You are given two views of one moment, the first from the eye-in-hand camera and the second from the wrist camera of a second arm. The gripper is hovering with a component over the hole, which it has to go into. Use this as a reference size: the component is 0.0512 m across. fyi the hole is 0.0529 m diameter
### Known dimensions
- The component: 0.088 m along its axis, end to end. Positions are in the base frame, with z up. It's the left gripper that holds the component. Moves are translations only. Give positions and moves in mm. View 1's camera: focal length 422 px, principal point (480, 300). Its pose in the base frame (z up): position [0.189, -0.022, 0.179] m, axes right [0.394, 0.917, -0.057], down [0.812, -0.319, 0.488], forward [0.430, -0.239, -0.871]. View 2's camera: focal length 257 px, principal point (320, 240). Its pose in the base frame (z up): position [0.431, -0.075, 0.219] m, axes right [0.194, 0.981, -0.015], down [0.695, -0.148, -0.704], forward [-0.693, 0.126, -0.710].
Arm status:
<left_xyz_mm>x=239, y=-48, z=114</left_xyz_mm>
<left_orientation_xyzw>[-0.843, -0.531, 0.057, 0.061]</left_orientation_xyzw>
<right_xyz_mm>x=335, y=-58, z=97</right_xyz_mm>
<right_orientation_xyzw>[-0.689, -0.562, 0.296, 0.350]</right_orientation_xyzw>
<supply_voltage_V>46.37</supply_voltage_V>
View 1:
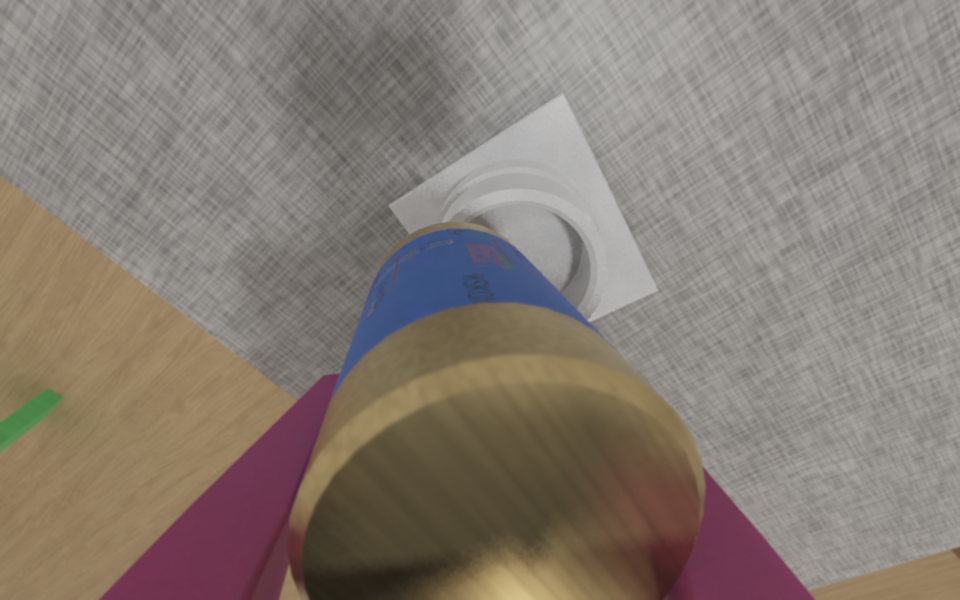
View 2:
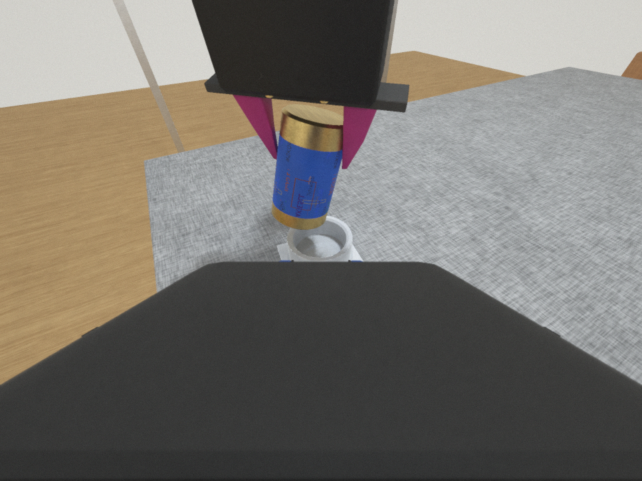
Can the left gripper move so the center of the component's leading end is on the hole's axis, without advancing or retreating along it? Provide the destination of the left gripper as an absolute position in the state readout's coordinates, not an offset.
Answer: x=249, y=-31, z=114
